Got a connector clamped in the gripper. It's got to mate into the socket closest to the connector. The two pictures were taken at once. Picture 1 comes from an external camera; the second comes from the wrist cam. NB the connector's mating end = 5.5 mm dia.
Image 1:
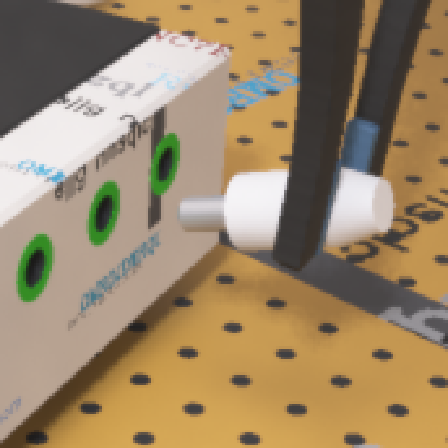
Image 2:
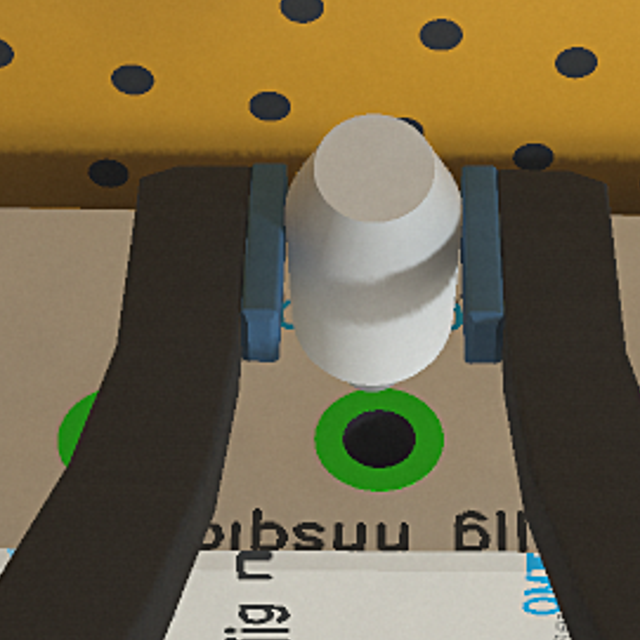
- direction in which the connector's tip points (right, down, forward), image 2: [-0.03, 0.45, 0.89]
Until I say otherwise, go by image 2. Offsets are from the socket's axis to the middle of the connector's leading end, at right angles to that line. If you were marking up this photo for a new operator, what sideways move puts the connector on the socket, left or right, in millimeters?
Right, 1 mm
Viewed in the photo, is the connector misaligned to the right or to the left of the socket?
Left
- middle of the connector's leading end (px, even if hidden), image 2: [371, 362]
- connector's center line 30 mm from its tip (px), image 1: [352, 207]
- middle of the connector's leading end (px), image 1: [183, 215]
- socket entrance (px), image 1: [103, 213]
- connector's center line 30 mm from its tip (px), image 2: [374, 201]
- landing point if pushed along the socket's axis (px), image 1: [106, 192]
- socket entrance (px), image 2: [379, 438]
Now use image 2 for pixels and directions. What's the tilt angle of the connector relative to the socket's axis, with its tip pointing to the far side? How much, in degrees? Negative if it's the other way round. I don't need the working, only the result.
+18
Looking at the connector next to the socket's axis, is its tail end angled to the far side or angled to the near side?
near side
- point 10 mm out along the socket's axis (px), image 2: [380, 364]
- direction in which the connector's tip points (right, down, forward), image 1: [-0.86, -0.08, 0.51]
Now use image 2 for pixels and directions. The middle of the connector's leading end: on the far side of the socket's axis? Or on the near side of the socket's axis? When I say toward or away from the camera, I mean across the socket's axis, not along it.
near side
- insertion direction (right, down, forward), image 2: [-0.03, 0.70, 0.71]
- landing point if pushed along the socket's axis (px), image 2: [370, 471]
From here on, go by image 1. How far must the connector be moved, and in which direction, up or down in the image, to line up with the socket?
3 mm down
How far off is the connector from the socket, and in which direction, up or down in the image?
3 mm up
